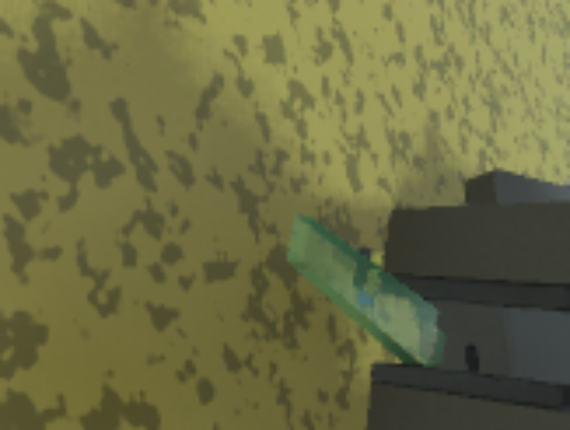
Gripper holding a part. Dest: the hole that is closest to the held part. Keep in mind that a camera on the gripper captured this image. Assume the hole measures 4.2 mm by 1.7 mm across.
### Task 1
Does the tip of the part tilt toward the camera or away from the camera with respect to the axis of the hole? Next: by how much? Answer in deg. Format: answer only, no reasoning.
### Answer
Away, 15°

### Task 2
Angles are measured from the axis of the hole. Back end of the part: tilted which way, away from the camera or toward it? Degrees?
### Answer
Toward the camera, 15°

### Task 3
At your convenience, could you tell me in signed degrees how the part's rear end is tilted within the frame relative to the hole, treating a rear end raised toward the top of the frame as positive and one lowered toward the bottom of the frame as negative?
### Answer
+10°

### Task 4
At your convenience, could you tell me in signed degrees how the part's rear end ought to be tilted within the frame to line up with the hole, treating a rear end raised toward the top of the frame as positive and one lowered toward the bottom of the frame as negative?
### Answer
-10°

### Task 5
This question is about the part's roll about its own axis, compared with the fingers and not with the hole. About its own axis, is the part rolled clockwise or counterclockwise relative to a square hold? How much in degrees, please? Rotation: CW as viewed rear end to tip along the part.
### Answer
Unclear from this view: somewhere between 17° clockwise and 13° counterclockwise. I'd look again from closer, or from another side.

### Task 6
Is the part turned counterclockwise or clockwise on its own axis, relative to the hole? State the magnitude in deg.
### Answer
Unclear from this view: probably between 33° clockwise and 3° clockwise. A closer look or another angle would help.

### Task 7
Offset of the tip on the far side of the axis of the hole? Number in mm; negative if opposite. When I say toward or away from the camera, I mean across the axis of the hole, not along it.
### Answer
-2

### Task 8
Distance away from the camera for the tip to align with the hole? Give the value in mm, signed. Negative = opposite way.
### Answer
2
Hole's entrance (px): (471, 361)
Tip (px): (438, 350)
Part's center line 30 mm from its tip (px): (345, 276)
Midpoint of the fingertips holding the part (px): (388, 329)
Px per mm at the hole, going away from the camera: 7.2
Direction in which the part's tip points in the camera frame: [0.25, 0.15, 0.96]
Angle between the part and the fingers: 76°
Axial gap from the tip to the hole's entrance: 12 mm
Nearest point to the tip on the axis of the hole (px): (422, 359)
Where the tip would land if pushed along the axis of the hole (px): (486, 353)
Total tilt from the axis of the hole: 17°
